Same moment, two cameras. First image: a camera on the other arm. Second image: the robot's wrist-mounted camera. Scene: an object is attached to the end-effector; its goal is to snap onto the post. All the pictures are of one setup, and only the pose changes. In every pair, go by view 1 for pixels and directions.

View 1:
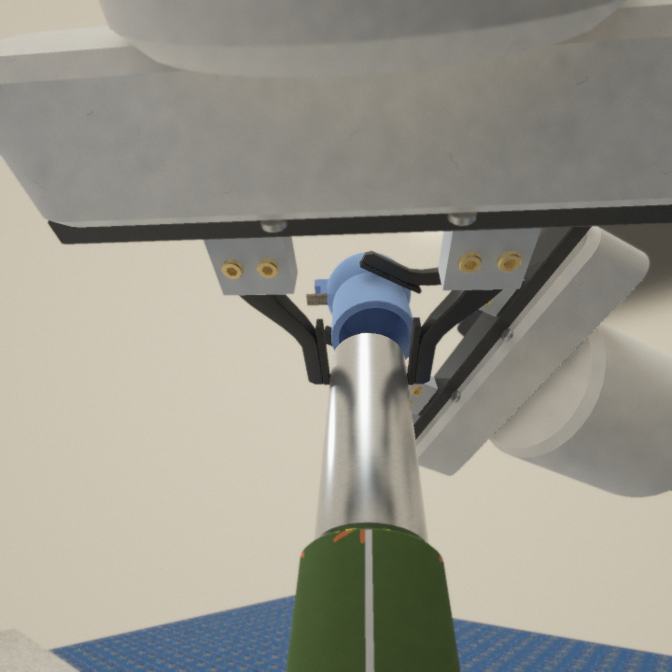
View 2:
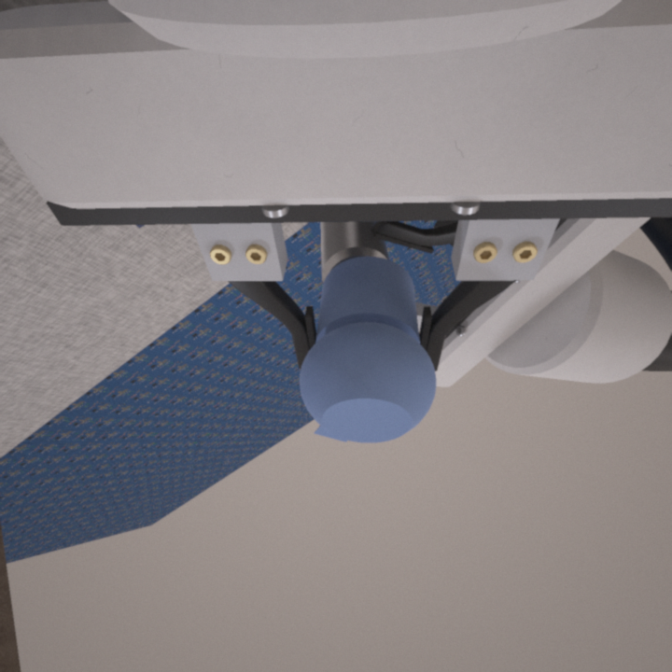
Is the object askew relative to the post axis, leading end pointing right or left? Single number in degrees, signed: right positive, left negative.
3
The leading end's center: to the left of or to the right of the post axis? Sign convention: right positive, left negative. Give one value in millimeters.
2.1
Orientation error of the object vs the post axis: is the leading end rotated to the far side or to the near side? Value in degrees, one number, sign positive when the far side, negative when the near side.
-5
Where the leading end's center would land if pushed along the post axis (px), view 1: x=374, y=353
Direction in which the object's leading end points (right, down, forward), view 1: [-0.01, 0.53, -0.85]

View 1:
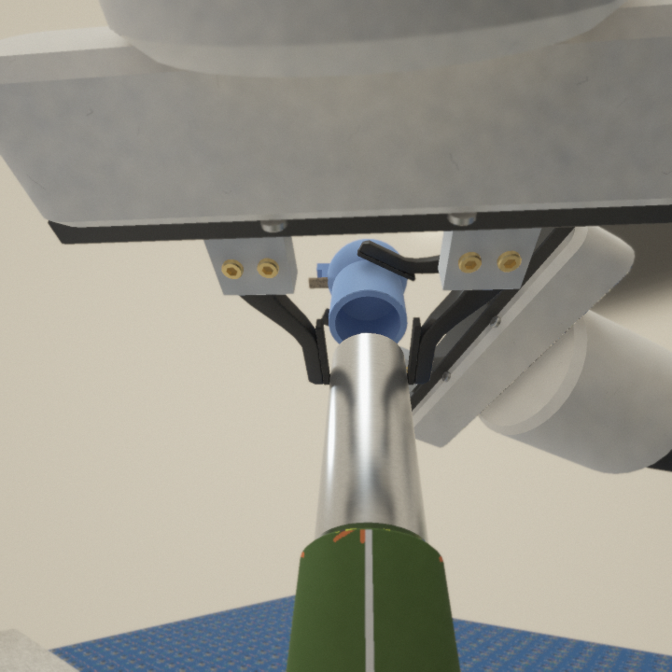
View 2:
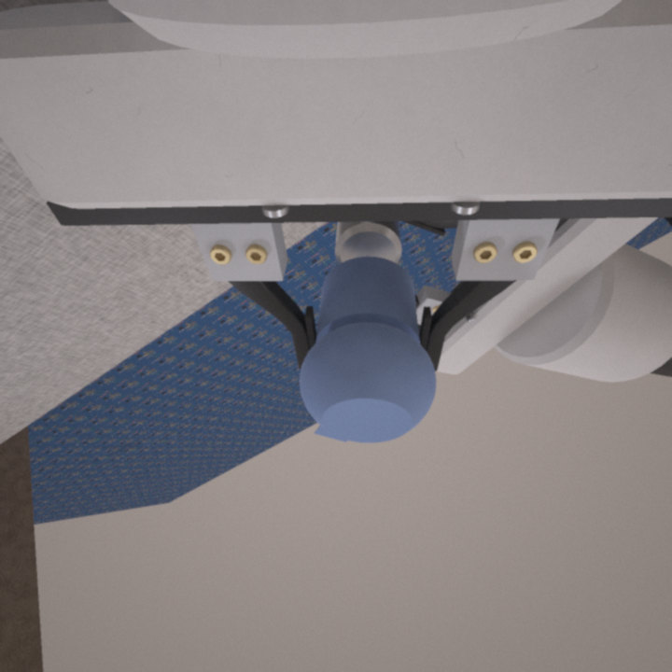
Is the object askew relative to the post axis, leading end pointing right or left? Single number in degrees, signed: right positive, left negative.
0
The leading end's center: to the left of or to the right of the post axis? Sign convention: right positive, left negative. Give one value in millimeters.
0.0
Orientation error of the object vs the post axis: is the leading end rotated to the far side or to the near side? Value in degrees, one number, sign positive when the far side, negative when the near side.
0
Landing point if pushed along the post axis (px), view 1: x=368, y=358
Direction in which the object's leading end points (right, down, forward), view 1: [-0.06, 0.60, -0.80]

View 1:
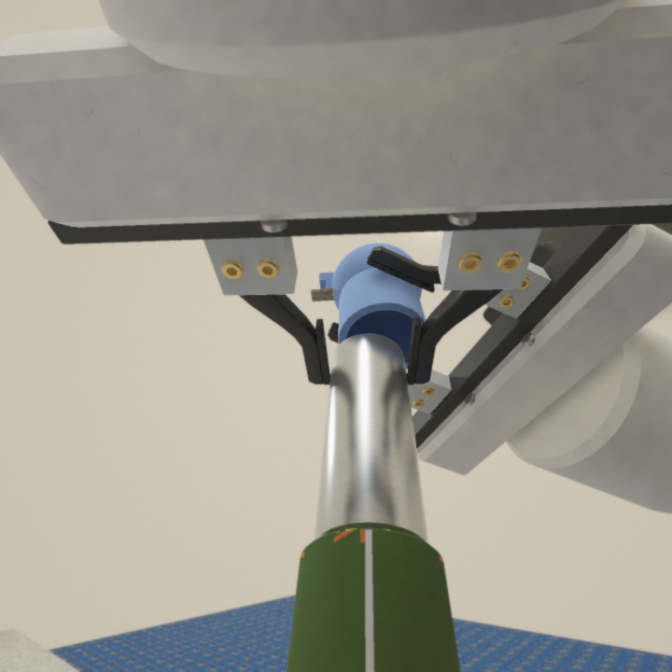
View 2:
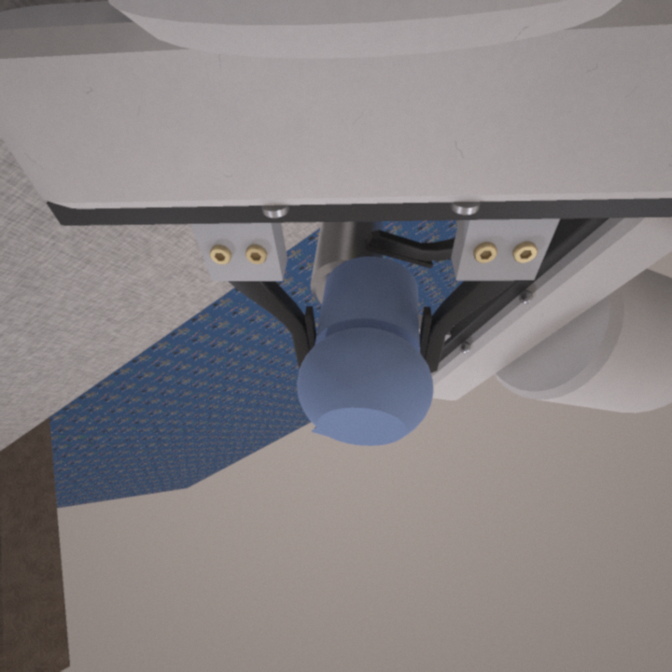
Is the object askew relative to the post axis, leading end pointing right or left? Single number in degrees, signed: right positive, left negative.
2
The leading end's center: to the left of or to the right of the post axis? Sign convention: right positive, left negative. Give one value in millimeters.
5.3
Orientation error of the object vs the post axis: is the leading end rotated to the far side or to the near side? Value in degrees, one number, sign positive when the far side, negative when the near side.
0
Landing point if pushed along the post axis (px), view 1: x=383, y=343
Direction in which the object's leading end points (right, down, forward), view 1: [-0.02, 0.59, -0.80]

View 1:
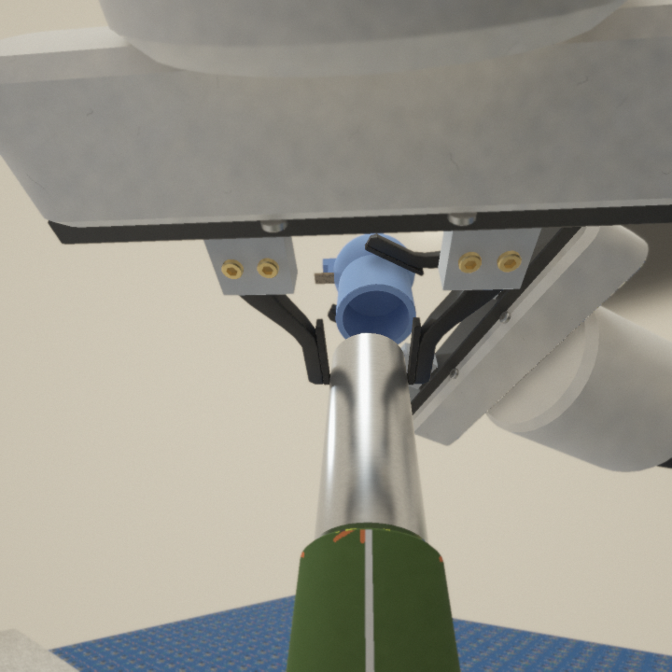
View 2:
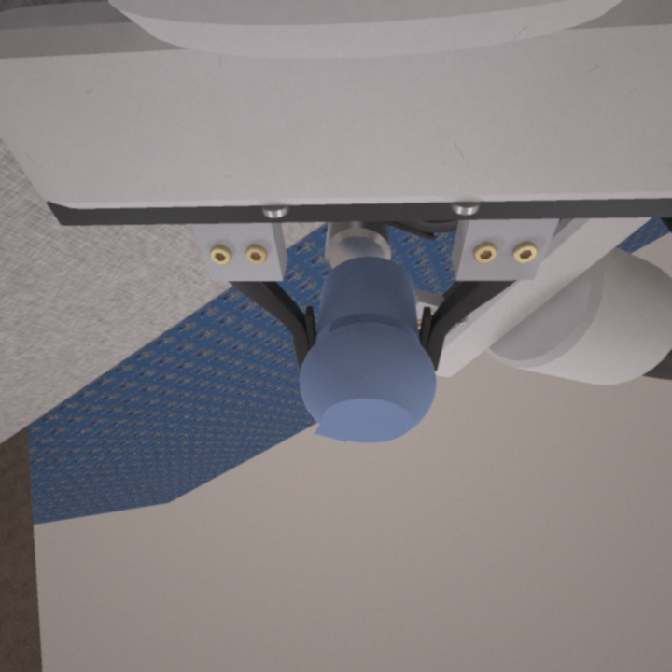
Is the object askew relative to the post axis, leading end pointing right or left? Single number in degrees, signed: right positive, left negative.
0
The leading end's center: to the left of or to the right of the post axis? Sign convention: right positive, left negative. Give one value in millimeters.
3.0
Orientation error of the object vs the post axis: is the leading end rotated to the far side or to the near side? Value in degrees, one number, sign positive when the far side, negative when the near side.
0
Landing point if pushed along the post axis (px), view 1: x=377, y=352
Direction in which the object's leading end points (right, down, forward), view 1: [-0.06, 0.60, -0.80]

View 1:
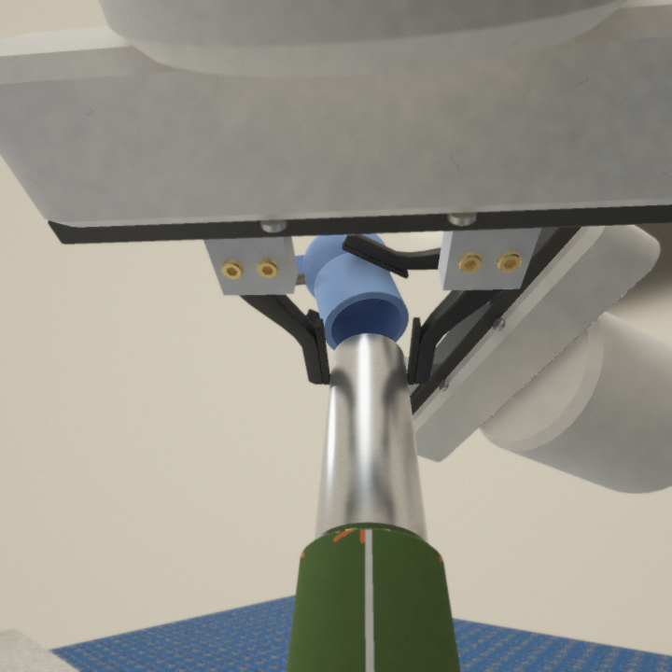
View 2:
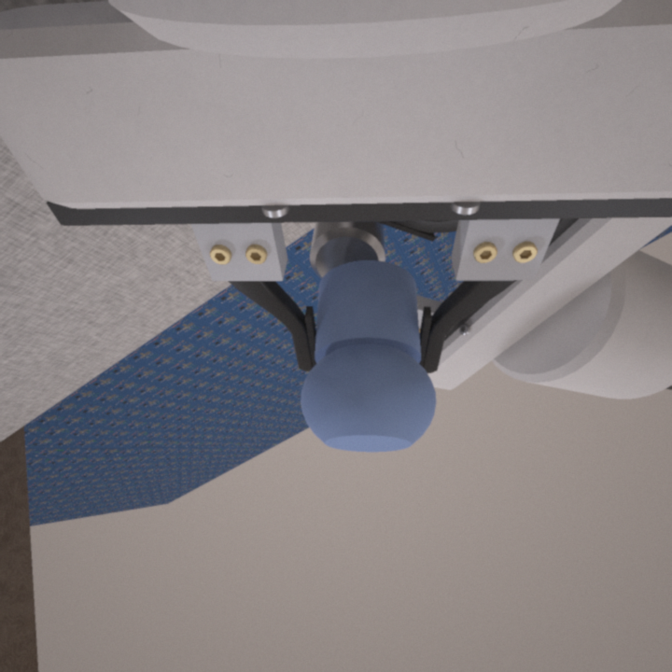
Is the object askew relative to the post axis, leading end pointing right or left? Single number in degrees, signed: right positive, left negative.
13
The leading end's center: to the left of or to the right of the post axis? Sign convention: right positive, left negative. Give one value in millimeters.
-0.3
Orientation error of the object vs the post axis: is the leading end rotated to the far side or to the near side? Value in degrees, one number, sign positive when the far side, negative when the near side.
8
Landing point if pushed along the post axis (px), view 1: x=367, y=341
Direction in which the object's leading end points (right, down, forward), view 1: [0.17, 0.68, -0.71]

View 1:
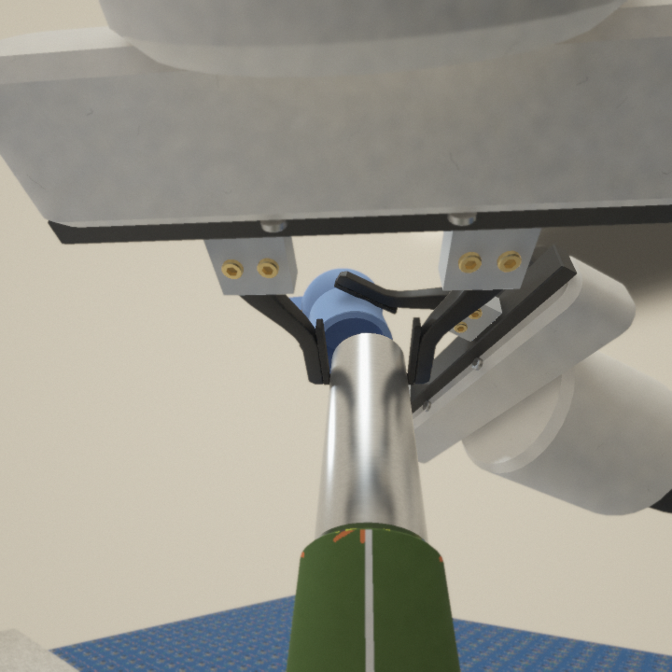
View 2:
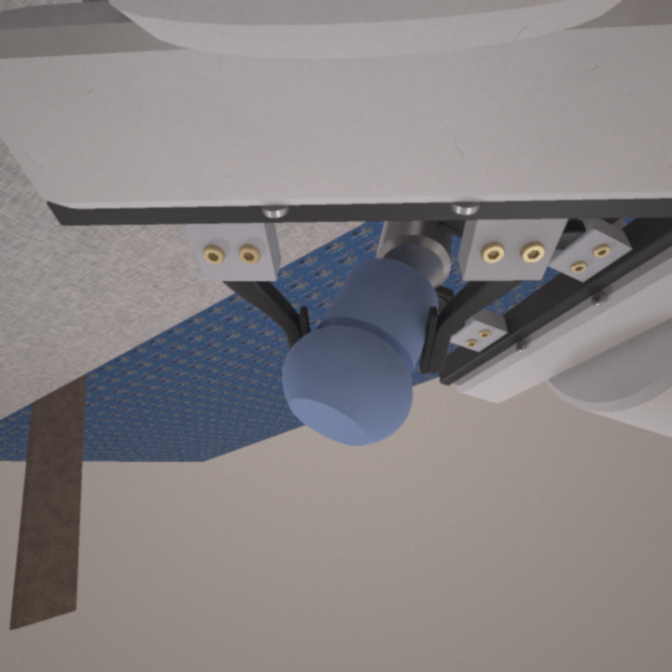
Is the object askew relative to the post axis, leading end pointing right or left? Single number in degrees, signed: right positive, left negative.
9
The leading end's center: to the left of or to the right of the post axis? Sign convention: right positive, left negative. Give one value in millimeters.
-5.4
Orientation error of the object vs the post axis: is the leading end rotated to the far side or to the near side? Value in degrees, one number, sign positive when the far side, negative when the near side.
-9
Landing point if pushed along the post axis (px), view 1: x=351, y=364
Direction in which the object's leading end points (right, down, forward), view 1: [0.09, 0.46, -0.88]
